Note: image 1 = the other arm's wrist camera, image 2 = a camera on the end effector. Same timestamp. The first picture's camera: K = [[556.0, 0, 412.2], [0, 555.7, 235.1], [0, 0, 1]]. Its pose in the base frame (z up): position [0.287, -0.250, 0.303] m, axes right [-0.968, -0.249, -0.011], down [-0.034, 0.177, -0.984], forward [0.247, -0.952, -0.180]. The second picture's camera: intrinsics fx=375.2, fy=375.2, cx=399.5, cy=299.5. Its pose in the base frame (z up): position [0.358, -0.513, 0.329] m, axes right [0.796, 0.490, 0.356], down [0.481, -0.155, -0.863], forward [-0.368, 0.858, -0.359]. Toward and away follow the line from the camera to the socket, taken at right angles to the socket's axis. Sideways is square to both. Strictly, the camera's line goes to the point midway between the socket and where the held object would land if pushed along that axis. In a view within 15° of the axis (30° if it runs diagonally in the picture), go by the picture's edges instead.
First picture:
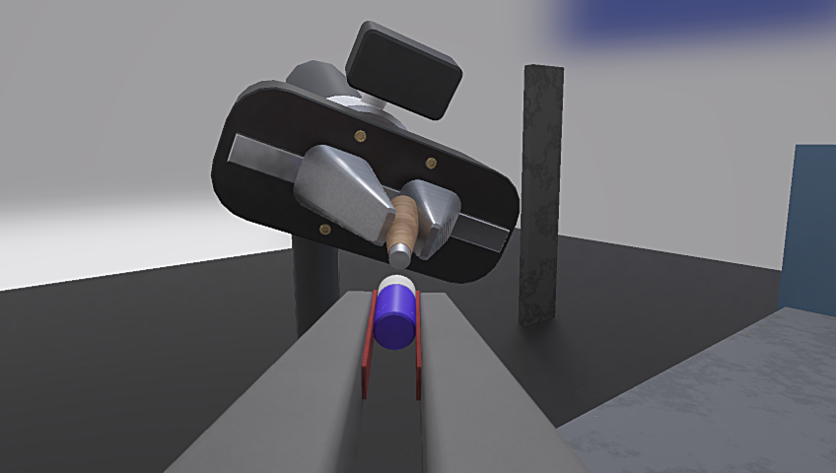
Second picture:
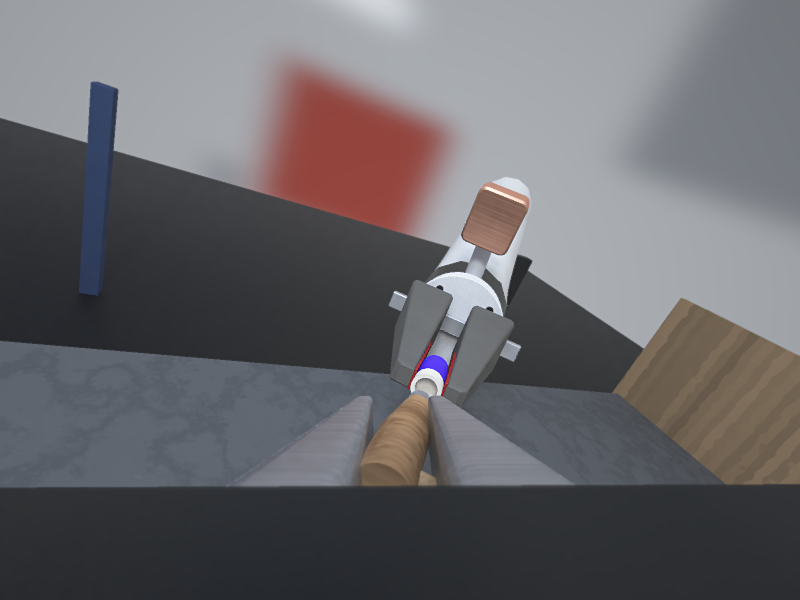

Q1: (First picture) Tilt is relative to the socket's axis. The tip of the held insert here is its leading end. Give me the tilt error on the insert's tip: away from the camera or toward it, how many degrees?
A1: Away from the camera, 3°
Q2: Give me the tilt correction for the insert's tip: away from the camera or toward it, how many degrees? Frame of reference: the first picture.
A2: Toward the camera, 3°
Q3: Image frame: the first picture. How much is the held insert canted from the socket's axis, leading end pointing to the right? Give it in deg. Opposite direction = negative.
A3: 0
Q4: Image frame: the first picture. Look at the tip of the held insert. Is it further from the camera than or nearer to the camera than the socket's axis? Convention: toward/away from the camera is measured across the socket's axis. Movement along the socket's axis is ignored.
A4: nearer
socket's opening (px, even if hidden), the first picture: [396, 292]
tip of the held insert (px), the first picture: [399, 260]
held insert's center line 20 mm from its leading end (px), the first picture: [401, 236]
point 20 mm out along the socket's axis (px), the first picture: [398, 266]
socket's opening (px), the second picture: [425, 389]
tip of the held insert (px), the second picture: [419, 401]
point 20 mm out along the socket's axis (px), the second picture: [415, 414]
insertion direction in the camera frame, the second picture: [0.22, -0.14, 0.96]
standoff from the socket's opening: 17.6 mm
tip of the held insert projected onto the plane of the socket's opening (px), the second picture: [428, 380]
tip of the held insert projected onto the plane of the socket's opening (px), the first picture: [398, 282]
